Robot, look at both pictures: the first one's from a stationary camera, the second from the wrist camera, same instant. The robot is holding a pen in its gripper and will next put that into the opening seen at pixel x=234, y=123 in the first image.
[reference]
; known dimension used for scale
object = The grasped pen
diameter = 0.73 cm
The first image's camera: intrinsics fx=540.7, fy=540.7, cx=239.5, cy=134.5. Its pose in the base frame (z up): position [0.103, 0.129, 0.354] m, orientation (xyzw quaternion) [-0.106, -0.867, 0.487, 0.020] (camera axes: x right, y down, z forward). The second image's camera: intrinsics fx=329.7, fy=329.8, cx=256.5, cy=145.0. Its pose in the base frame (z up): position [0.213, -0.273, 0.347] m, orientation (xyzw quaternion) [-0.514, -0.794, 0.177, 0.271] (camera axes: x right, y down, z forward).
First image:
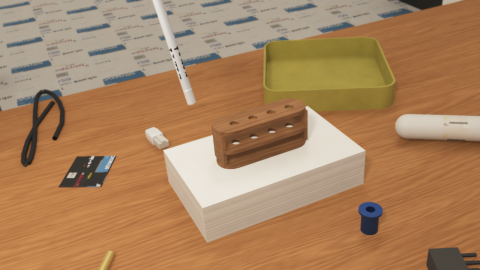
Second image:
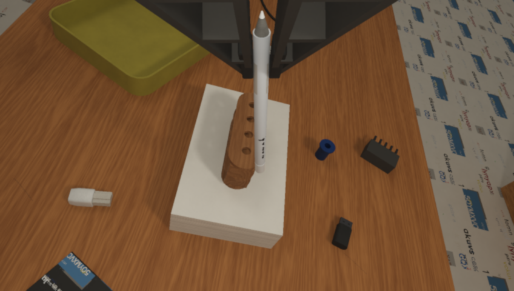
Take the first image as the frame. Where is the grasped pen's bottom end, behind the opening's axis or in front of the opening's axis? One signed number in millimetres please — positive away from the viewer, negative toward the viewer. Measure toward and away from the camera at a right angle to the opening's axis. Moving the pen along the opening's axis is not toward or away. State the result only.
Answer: -20

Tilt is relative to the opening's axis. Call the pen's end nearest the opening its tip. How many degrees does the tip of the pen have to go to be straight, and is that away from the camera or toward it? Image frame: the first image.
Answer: 11°, away from the camera

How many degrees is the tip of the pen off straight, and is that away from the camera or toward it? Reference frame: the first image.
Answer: 11°, toward the camera
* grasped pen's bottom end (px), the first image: (192, 104)
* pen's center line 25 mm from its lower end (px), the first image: (182, 75)
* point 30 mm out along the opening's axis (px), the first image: (231, 92)
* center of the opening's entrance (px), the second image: (246, 150)
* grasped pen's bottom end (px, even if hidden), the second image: (259, 169)
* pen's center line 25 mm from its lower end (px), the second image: (260, 153)
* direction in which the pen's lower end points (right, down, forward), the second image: [0.00, 0.50, 0.87]
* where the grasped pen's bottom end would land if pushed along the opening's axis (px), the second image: (249, 190)
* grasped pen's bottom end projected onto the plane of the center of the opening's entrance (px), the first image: (196, 138)
